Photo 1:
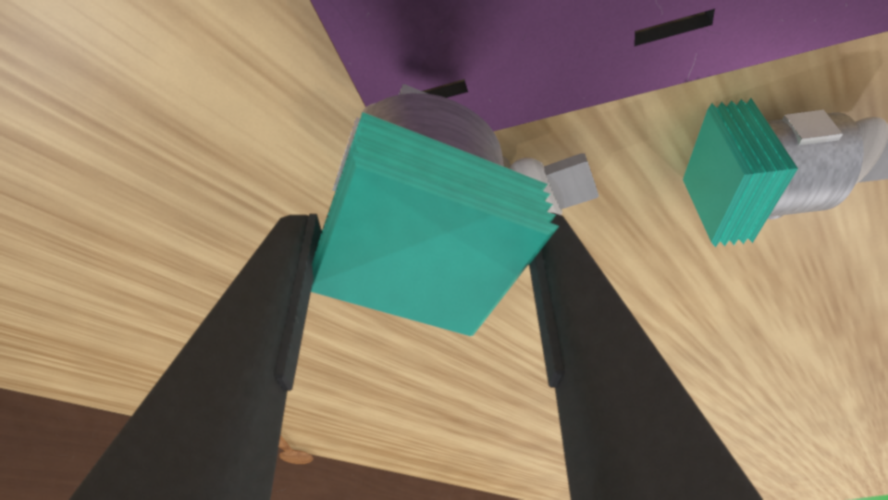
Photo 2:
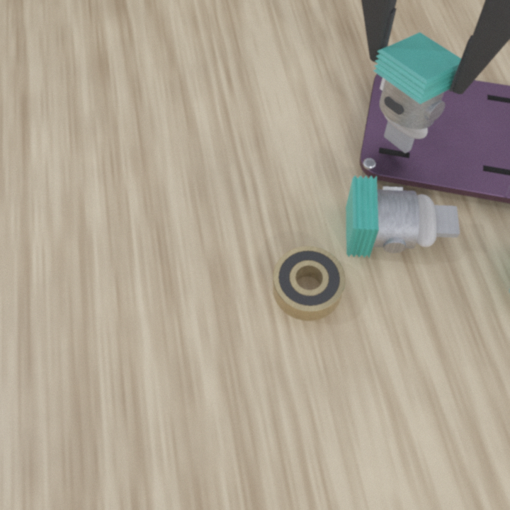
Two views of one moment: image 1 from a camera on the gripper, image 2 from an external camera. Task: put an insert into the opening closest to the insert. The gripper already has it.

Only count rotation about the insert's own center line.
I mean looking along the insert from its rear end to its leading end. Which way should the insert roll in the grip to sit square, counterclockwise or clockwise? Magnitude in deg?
23.1 degrees counterclockwise
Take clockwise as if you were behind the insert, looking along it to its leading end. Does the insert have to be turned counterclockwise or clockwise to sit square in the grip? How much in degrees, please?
23.1 degrees counterclockwise
